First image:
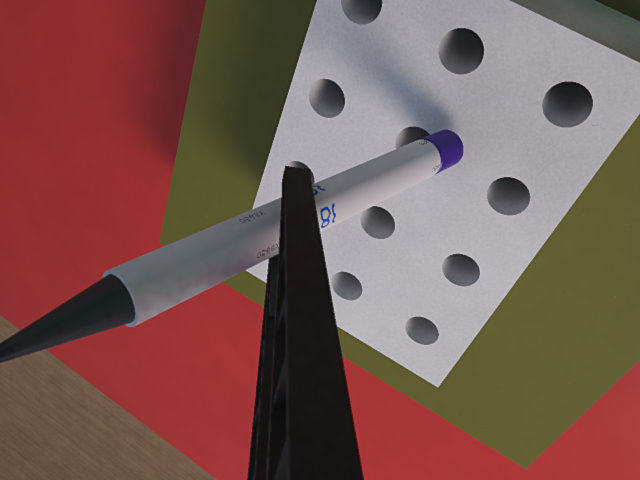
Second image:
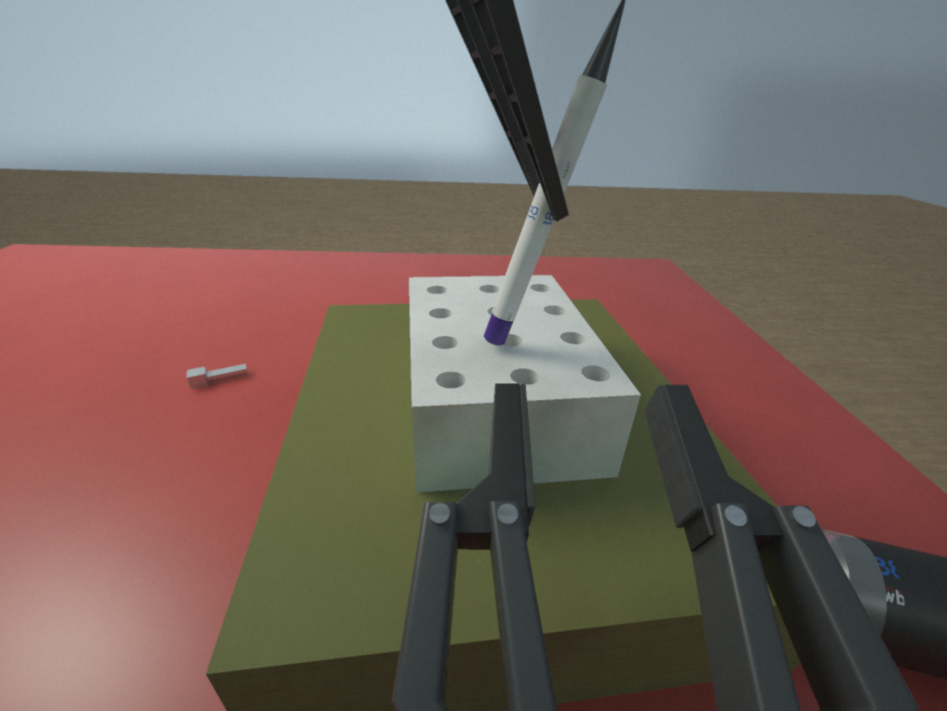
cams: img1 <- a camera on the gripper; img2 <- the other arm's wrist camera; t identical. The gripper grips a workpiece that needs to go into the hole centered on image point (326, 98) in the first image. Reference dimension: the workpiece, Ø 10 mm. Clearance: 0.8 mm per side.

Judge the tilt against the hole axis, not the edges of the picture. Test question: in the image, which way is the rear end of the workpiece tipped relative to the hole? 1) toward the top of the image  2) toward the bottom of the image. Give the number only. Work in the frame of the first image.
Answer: 1
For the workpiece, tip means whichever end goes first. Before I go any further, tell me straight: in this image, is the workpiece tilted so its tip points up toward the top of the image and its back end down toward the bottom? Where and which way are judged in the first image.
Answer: No
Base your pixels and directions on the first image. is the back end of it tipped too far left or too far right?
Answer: left
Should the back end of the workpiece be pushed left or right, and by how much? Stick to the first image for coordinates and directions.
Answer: Right, 16°
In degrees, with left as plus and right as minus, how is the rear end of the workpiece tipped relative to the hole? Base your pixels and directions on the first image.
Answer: +16°
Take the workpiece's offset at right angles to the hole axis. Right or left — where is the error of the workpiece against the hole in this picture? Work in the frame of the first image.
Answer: Right
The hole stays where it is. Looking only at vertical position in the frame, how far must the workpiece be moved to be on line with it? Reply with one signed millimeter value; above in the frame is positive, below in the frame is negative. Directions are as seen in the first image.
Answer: +7 mm
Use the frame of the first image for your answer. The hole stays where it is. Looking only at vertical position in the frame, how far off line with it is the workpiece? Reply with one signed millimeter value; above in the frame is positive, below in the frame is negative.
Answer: -7 mm
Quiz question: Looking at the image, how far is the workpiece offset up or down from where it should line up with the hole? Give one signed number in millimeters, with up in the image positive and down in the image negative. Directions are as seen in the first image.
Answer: -7 mm
